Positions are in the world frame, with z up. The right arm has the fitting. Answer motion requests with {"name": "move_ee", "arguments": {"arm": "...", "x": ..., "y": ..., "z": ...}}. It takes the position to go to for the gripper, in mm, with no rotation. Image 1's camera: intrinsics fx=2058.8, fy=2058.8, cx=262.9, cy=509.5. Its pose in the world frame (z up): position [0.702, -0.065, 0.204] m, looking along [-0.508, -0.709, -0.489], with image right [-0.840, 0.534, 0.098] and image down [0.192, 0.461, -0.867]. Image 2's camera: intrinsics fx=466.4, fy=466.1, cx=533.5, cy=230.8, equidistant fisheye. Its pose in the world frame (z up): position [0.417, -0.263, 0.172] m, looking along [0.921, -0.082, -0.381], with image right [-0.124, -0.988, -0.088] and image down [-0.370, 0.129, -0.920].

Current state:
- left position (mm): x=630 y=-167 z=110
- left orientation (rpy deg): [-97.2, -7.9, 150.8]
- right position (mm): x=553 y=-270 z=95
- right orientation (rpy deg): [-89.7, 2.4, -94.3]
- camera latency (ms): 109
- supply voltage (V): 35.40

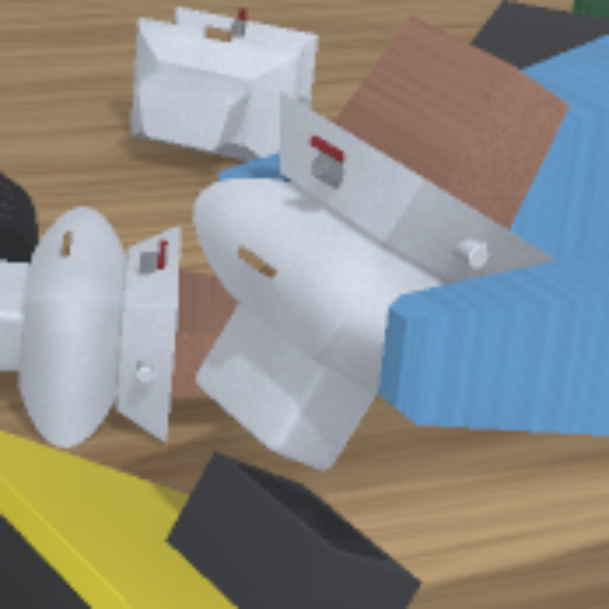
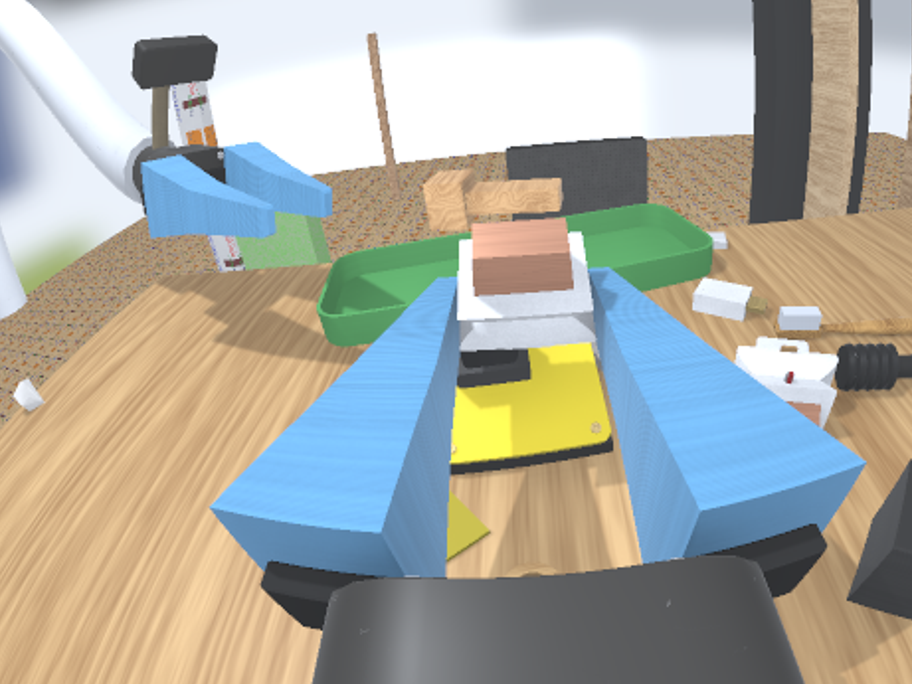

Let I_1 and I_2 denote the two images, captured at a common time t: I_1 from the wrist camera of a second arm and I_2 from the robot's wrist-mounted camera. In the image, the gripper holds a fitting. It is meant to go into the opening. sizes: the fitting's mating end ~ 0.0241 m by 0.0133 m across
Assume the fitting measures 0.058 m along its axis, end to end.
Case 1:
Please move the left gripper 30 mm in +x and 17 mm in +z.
{"name": "move_ee", "arguments": {"arm": "left", "x": 660, "y": -167, "z": 127}}
